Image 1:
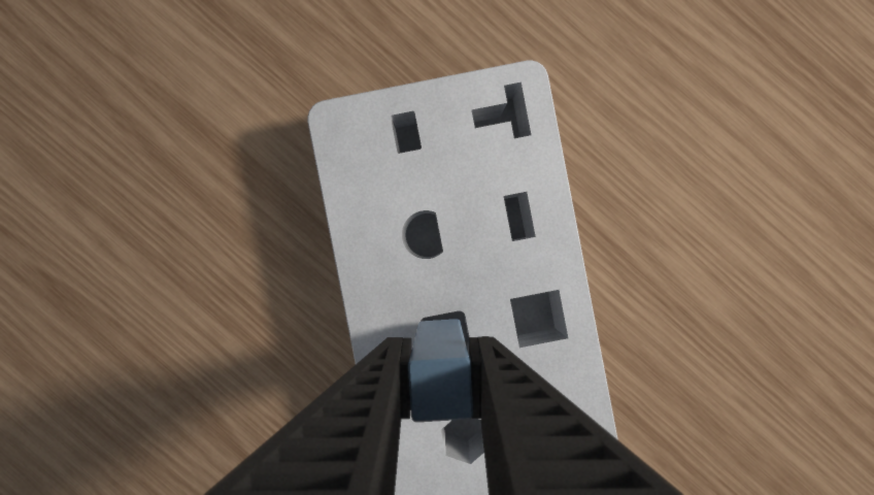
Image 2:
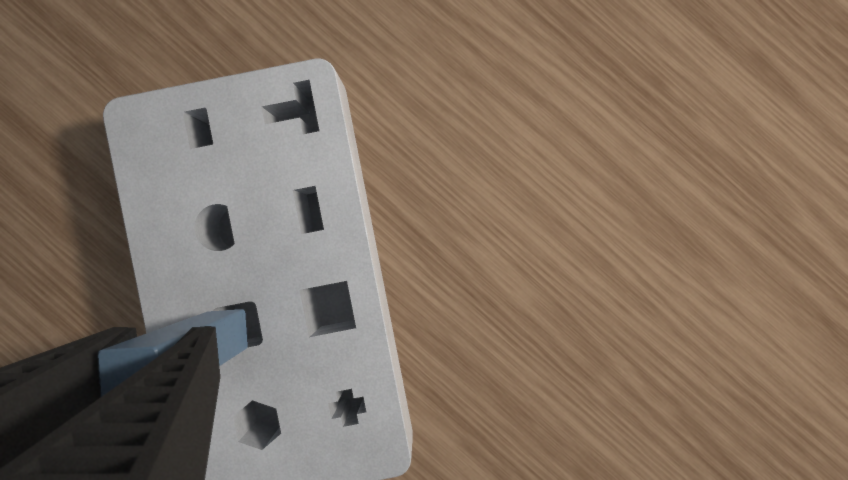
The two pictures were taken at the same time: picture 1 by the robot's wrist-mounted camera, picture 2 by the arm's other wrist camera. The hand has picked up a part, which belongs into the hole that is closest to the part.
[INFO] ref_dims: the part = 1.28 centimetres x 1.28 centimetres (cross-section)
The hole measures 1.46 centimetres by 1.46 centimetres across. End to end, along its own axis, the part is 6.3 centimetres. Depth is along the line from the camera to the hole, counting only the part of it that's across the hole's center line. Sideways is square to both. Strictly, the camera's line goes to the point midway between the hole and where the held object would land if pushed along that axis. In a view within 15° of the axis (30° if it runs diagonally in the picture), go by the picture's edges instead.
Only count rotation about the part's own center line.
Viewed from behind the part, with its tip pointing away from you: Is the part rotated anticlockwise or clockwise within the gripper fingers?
anticlockwise

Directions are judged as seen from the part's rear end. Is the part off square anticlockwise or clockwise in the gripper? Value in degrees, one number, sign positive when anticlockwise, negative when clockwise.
3
